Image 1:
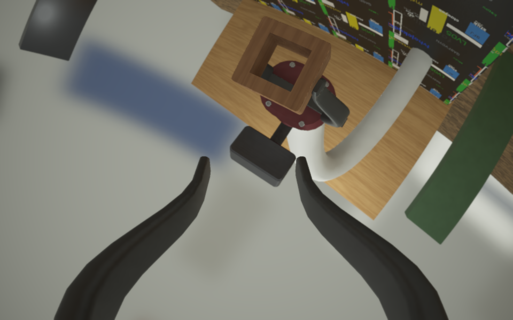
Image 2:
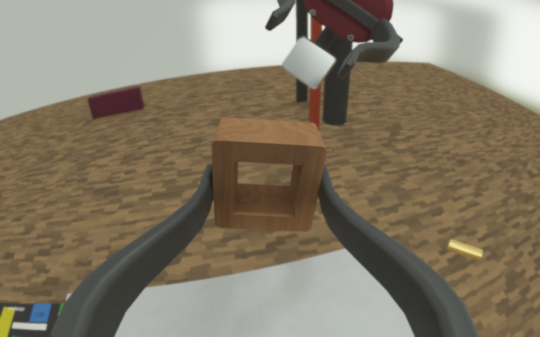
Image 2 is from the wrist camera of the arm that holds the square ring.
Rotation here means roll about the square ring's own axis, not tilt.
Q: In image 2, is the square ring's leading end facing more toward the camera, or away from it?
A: away
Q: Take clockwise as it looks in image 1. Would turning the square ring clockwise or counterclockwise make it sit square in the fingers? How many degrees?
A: clockwise, 4°
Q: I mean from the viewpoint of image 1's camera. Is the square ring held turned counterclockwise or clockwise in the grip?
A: counterclockwise
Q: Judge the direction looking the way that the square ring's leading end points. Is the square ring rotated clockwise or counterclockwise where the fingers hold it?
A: clockwise
